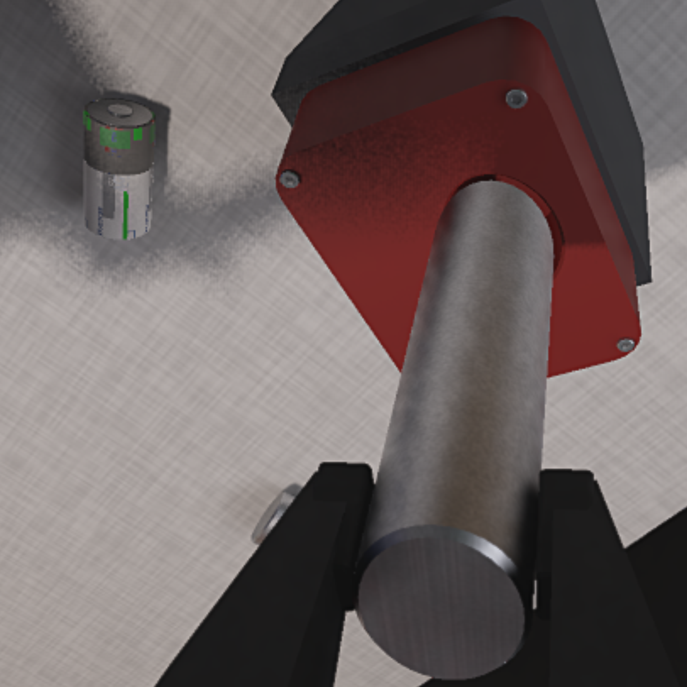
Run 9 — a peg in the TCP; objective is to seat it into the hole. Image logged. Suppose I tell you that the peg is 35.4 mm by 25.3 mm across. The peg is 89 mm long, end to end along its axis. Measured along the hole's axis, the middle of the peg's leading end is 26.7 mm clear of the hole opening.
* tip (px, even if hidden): x=493, y=252
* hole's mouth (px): x=504, y=237
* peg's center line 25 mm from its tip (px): x=483, y=325
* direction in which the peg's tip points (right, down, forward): [0.08, -0.64, 0.77]
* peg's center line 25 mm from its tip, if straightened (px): x=489, y=333
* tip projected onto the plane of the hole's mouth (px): x=497, y=179
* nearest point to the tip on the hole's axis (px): x=501, y=311

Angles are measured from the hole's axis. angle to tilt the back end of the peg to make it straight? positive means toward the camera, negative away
-5°

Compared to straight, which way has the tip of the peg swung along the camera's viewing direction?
Away from the camera

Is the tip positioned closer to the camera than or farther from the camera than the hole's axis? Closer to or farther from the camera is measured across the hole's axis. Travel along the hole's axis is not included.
closer

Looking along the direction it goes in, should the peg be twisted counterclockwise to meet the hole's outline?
Yes.

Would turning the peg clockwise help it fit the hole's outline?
No.

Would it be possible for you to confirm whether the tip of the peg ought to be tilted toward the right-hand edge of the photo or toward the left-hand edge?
It ought to be tilted toward the left-hand edge.

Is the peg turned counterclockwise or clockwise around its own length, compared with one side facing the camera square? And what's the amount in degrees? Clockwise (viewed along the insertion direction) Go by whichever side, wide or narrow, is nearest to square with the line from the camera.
8° counterclockwise
